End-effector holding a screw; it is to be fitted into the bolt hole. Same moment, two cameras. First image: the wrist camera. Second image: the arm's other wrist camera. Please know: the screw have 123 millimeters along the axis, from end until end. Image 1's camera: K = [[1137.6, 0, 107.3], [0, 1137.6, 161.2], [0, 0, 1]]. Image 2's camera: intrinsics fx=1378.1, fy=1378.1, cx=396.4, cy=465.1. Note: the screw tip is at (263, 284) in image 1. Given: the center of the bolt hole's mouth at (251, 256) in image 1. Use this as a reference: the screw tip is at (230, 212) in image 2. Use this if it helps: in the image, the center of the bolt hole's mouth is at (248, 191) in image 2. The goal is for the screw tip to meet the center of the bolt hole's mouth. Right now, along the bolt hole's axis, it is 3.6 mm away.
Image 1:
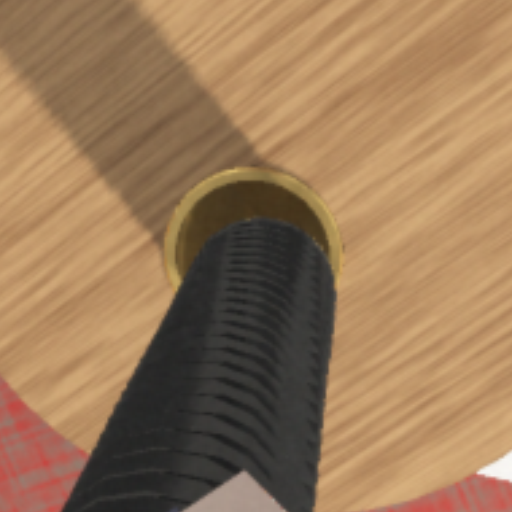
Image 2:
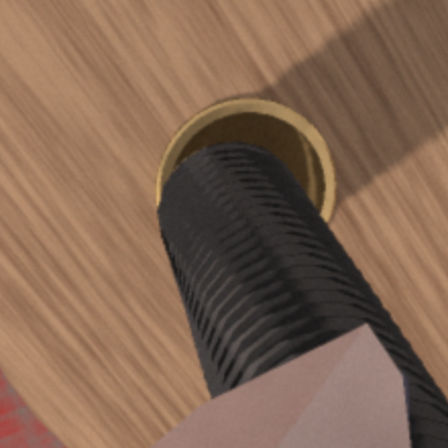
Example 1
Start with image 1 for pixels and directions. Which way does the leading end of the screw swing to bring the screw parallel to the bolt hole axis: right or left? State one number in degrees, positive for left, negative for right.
1
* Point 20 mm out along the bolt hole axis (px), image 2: (279, 236)
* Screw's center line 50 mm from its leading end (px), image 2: (296, 349)

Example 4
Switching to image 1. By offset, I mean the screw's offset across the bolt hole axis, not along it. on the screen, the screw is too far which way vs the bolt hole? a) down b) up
a

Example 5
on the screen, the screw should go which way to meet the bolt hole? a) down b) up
b
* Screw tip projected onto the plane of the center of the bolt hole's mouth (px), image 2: (225, 205)

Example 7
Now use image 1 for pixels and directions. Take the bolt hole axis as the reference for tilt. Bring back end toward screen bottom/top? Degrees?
Toward screen top, 2°

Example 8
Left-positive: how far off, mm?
-2 mm

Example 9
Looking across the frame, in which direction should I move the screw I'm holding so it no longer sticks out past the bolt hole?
To the left.
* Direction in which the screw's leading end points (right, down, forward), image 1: [0.22, -0.19, 0.96]
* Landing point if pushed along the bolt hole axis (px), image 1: (265, 277)

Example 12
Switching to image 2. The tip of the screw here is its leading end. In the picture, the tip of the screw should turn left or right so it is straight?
left

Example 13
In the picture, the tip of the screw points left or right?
right
